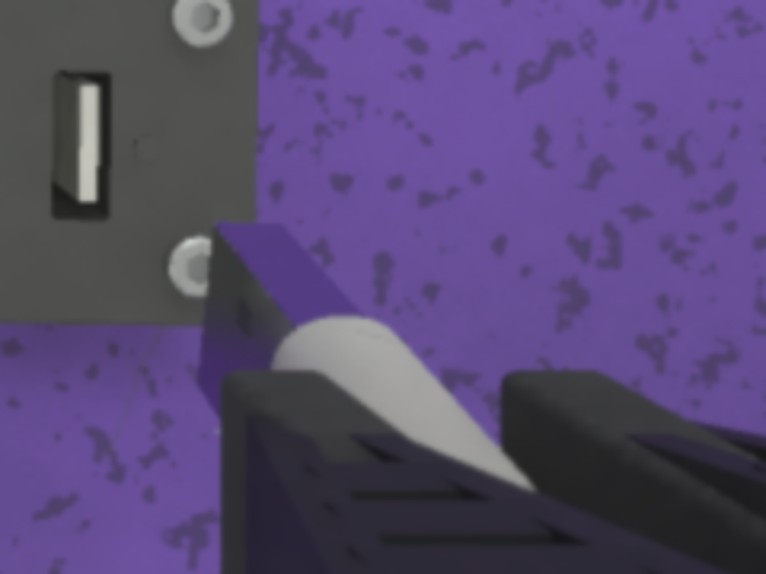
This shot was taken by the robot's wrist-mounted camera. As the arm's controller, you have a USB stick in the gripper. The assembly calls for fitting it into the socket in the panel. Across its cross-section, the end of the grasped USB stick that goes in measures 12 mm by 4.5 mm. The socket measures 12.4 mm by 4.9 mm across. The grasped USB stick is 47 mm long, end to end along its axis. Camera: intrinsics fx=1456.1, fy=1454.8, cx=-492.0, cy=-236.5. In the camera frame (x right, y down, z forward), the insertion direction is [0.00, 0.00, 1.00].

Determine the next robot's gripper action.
Tilt the USB stick's tail end 4° to the right and 12° toward the top of the picture, pivoting on its leading end. Move the USB stick 3.8 mm toward the top of the picture. Then push it straight in.
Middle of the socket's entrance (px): (81, 146)
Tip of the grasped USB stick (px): (238, 304)
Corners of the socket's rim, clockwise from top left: (53, 70), (112, 71), (110, 221), (51, 220)
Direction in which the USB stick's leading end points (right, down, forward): [0.06, -0.21, 0.98]
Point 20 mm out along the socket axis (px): (196, 222)
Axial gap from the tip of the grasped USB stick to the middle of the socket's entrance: 25.1 mm
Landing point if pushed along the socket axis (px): (85, 191)
